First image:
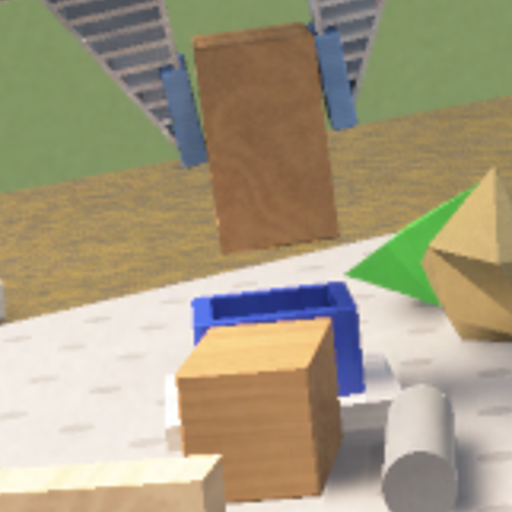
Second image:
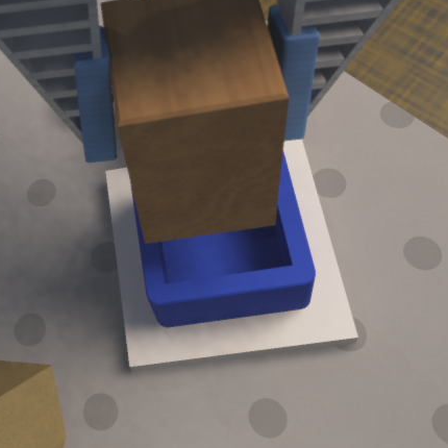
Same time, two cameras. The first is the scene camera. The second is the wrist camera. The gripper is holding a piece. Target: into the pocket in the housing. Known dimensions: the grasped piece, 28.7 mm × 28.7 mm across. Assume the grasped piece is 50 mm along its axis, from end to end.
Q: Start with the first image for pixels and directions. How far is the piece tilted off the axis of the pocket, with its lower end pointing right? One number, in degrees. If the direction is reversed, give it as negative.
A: +2
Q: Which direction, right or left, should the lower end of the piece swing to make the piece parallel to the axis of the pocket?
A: Left
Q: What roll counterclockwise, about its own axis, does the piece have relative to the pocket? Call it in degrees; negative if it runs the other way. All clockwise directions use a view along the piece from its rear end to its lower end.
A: 0
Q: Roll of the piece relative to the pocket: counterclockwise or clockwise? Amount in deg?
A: 0°
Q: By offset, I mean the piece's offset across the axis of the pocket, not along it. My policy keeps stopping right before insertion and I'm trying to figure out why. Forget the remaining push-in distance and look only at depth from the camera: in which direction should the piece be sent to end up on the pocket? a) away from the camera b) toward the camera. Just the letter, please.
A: a
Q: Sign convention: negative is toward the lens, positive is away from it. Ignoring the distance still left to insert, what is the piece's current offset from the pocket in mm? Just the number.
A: -2.7
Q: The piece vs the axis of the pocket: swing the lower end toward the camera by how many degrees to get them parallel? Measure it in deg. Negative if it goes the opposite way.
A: +3
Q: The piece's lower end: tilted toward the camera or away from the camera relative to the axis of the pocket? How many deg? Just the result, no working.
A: Away, 3°
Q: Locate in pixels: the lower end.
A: (277, 235)
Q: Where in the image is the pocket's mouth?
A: (272, 302)
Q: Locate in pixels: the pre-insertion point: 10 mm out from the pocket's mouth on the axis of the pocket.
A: (268, 262)
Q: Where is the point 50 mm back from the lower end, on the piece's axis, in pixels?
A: (251, 36)
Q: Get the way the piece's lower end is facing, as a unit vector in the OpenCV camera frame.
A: [0.11, 0.98, 0.14]
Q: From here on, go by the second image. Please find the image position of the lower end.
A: (198, 179)
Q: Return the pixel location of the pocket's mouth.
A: (215, 216)
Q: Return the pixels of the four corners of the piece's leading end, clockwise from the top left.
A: (132, 140), (245, 121), (271, 224), (148, 241)
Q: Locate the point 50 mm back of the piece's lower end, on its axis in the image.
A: (187, 45)
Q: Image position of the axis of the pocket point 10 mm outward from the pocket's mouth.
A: (213, 200)
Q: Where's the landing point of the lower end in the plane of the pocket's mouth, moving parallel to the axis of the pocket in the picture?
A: (202, 207)
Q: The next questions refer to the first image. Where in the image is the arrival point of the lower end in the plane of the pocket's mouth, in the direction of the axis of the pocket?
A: (283, 302)
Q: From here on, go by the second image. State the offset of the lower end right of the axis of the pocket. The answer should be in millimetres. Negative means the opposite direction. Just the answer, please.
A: -2.9
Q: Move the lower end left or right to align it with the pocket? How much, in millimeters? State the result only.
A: Right, 2.9 mm
